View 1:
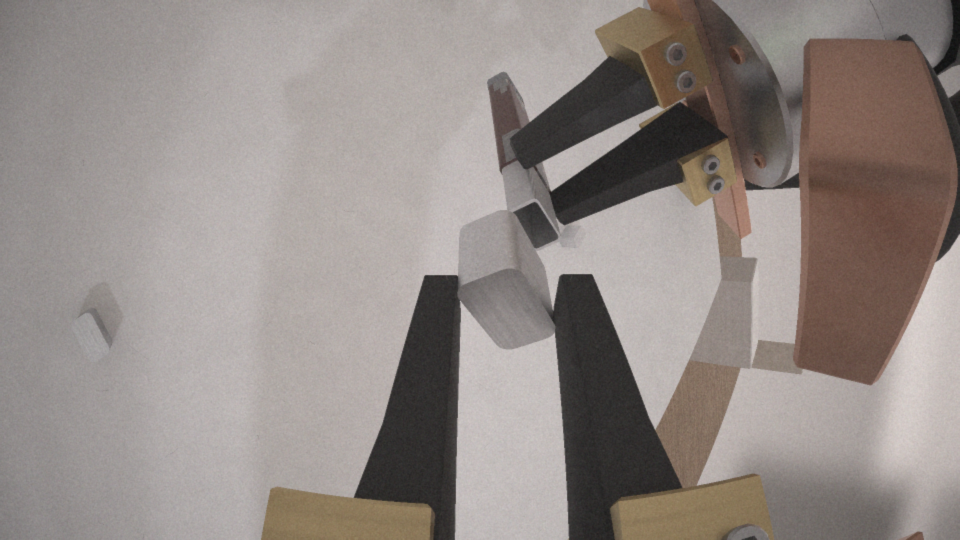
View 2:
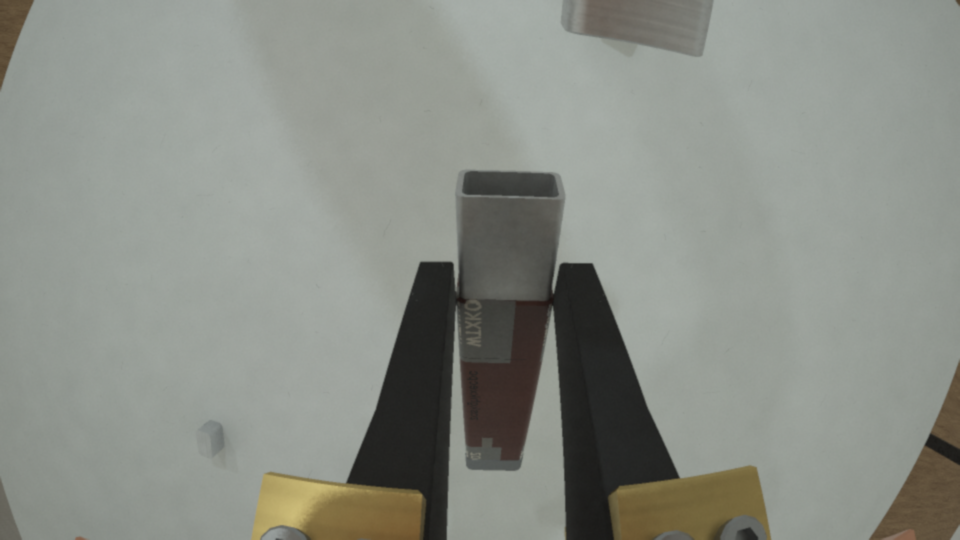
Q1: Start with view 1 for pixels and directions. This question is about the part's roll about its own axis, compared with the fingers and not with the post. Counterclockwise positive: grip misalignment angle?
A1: +26.4°

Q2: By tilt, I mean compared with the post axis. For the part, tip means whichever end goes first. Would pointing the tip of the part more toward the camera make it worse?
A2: No

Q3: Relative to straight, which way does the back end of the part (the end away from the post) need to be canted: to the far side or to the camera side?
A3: Far side

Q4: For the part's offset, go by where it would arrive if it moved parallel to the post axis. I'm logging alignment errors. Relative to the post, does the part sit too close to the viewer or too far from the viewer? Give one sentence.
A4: It sits too close to the viewer.

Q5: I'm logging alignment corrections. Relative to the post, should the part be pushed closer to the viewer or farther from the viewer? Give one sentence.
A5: It should be pushed farther from the viewer.

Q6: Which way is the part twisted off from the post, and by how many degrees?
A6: Clockwise, 4.4°

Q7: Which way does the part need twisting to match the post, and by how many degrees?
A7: Counterclockwise, 4.4°

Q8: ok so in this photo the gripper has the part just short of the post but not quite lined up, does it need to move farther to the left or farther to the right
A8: farther to the right
